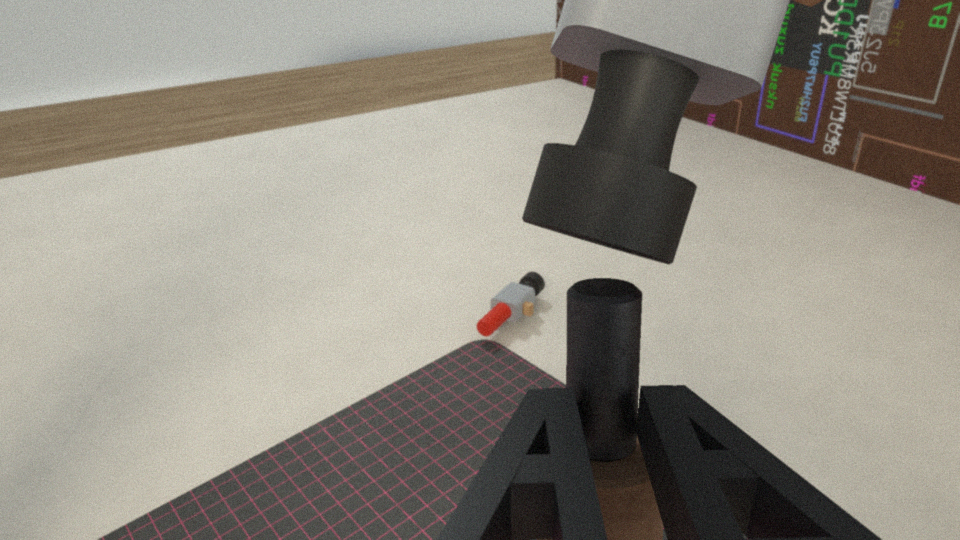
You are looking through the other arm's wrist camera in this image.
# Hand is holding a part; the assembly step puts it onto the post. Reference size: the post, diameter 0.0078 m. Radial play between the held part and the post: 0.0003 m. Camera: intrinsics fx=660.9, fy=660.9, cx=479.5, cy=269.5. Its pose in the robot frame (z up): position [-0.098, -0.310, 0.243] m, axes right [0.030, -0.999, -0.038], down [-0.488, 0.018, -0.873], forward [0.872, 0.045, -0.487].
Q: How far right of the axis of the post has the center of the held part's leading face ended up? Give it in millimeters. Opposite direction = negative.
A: -1.0

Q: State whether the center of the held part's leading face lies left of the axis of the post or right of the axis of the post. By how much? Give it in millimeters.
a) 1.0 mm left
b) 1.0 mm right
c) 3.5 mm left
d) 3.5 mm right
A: a

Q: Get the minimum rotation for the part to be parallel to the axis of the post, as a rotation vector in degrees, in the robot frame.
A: [-17, -12, 4]

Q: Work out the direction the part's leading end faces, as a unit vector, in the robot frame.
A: [-0.41, 0.30, -0.86]

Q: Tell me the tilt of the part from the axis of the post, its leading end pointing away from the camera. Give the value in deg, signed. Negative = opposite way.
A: -15

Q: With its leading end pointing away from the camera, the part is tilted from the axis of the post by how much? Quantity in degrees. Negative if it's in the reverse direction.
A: -15

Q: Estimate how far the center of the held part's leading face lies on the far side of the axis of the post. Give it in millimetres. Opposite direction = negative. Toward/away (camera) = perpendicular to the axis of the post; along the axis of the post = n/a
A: 1.0

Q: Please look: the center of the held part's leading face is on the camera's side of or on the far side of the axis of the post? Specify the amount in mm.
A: 1.0 mm to the far side

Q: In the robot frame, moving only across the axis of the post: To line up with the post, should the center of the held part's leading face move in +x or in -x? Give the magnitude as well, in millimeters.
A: 1.1 mm -x

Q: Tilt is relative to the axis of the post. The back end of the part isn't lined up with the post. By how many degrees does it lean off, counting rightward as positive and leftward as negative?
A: +16°

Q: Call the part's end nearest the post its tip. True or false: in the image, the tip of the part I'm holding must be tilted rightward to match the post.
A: True

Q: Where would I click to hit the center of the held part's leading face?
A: (595, 243)

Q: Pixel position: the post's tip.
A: (604, 287)

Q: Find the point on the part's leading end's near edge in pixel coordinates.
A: (600, 243)

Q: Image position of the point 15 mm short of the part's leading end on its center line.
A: (638, 102)

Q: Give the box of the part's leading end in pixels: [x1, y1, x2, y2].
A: [521, 221, 671, 265]

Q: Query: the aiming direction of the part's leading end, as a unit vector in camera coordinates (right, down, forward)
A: [-0.28, 0.96, 0.08]

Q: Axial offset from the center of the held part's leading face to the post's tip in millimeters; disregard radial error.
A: 4.5 mm

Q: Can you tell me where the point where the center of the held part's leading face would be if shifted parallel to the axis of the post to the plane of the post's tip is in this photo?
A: (594, 284)

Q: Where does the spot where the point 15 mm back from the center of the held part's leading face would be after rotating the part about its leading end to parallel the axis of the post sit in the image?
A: (597, 94)

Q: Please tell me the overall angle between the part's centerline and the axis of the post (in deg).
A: 21
